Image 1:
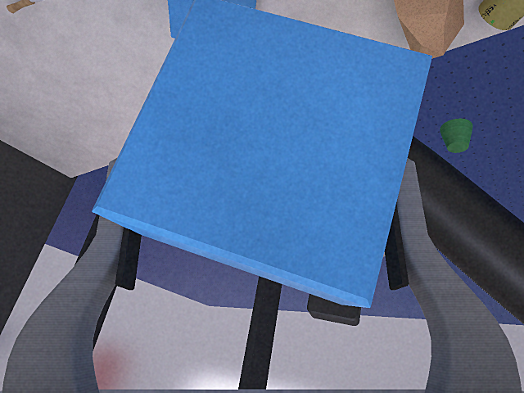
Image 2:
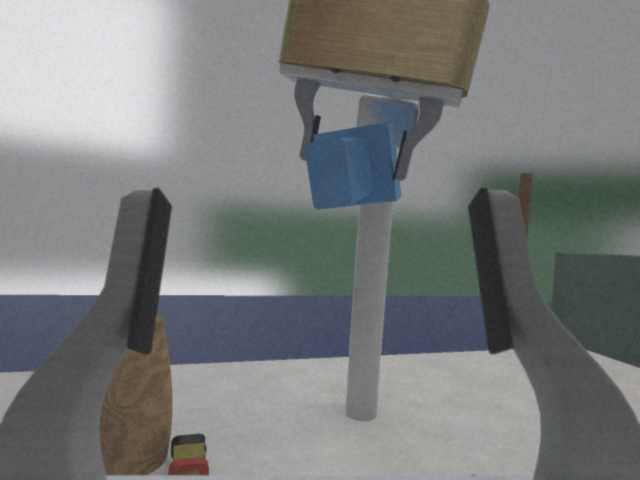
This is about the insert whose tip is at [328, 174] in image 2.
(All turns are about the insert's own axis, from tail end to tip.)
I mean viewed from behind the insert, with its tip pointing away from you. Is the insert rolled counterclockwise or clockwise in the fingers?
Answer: clockwise
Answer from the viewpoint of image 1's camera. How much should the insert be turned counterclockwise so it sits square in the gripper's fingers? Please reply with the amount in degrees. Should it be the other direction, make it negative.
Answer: 19
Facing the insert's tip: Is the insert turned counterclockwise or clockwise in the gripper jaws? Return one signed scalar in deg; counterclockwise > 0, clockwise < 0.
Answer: 19
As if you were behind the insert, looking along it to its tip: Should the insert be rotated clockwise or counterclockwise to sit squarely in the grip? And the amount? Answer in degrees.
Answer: counterclockwise, 19 degrees
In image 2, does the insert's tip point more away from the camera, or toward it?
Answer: toward
